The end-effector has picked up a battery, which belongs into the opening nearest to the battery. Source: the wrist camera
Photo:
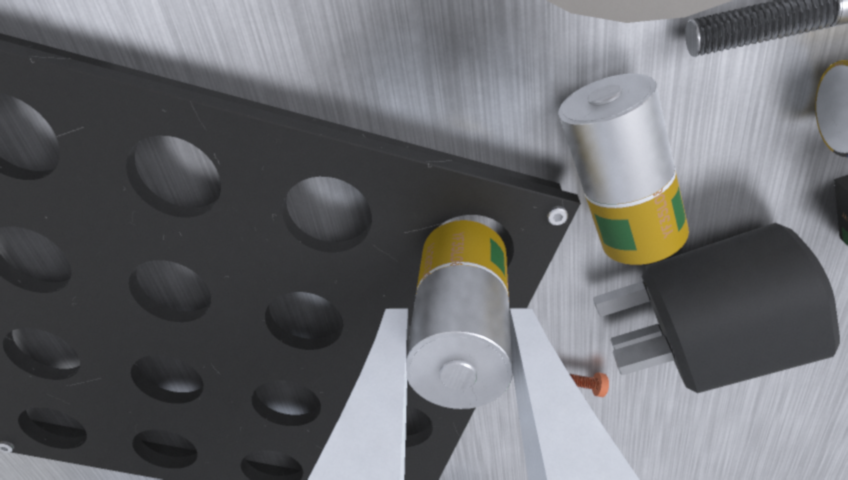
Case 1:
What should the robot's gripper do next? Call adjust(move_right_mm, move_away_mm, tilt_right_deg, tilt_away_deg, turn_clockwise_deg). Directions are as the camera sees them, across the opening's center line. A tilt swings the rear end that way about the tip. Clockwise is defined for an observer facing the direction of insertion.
adjust(2.0, 1.8, 3, 2, 0)
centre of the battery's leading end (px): (464, 254)
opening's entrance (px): (470, 251)
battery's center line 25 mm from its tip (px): (461, 306)
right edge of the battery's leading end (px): (505, 254)
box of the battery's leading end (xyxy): [423, 219, 505, 287]
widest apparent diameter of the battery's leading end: 83 px
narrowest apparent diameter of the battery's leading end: 68 px
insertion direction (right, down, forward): [0.03, -0.57, 0.82]
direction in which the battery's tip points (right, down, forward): [0.09, -0.54, 0.84]
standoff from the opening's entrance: 4 mm
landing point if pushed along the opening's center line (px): (463, 247)
